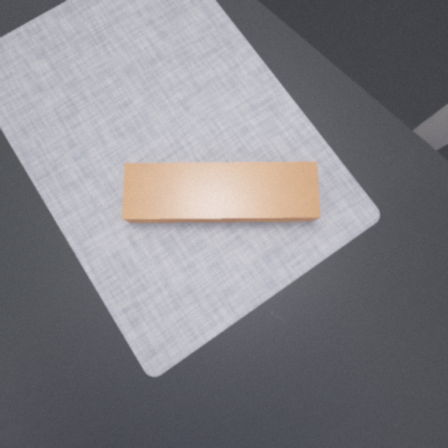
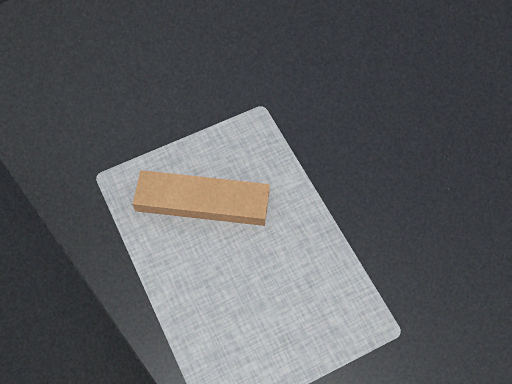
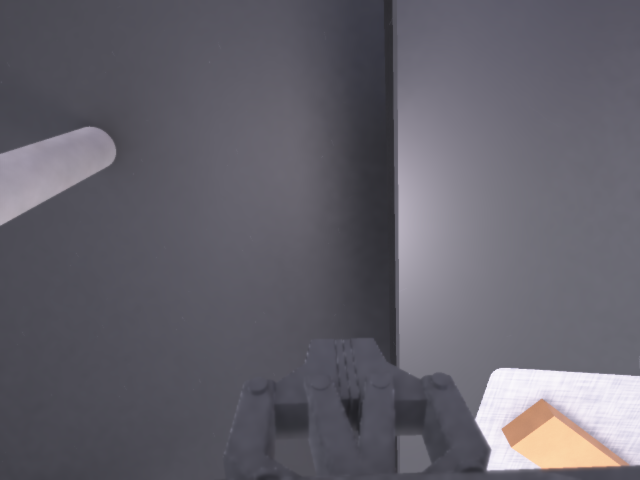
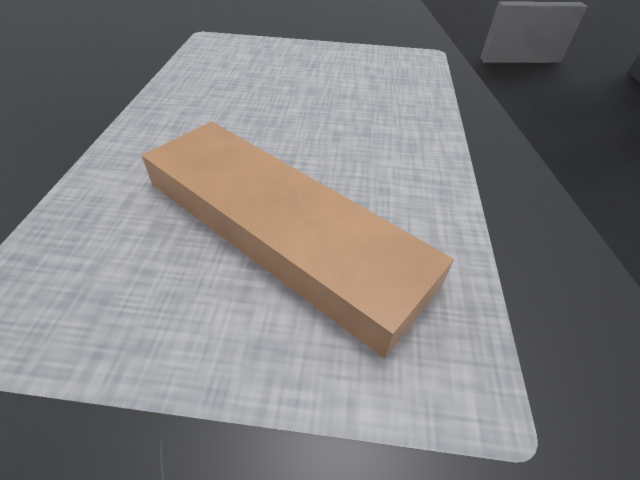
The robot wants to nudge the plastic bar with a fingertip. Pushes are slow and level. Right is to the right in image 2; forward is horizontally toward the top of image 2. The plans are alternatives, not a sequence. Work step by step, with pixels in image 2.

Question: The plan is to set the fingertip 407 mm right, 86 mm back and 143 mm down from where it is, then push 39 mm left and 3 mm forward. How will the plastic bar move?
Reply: Center of mass: (202, 197)
Path: (287, 205) to (252, 203)
Looking along the push, its line passes 1 mm left of the center of mass.
That leaves almost no lever to turn it.
Answer: It slides along with almost no turn.

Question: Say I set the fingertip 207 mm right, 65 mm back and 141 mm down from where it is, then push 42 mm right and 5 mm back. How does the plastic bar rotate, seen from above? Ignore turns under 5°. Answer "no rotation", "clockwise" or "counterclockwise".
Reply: Center of mass: (202, 197)
Path: (108, 188) to (145, 192)
The line of the push goes through the center of mass.
That leaves almost no lever to turn it.
Answer: no rotation
